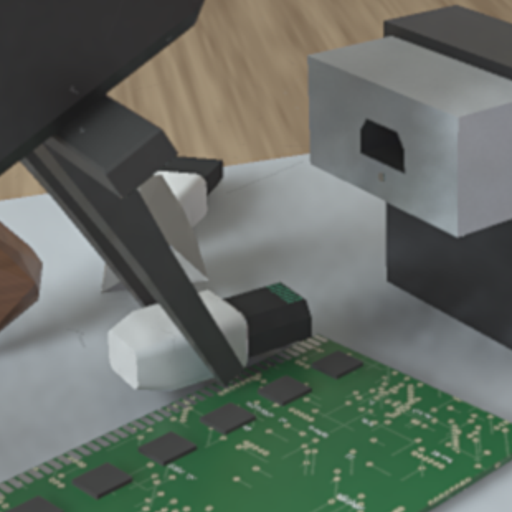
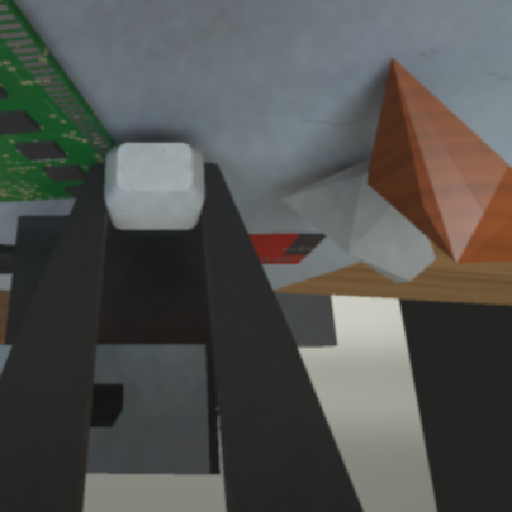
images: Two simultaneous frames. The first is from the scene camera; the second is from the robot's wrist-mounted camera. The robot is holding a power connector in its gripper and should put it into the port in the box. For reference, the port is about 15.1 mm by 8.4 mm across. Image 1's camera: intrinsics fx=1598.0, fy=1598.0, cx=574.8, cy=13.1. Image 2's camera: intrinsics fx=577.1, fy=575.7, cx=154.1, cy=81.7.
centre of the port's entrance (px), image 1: [382, 144]
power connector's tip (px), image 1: [294, 307]
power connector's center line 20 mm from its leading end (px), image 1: [207, 333]
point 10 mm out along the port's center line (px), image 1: [341, 155]
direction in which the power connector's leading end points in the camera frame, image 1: [0.77, -0.15, 0.62]
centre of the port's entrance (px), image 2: [88, 405]
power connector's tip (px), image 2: [154, 218]
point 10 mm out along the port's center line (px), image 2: [80, 407]
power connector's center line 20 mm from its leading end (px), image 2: [154, 195]
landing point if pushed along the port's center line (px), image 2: [157, 230]
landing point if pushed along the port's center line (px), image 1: [341, 290]
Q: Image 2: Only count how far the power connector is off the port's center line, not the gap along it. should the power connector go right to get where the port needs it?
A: no
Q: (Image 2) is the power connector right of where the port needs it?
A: yes
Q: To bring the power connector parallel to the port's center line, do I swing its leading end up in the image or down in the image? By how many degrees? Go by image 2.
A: 0.4° down
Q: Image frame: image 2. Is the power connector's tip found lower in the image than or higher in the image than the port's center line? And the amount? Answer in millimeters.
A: 38 mm higher
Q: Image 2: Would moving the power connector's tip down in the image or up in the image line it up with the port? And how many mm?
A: 38 mm down
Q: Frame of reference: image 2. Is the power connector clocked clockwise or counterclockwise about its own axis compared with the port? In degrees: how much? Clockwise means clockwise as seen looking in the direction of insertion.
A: 0.0°
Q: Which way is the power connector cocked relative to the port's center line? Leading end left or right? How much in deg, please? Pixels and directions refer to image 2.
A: 3.5° left
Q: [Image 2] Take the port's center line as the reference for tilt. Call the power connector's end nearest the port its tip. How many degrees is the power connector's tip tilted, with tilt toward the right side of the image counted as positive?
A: -3.5°
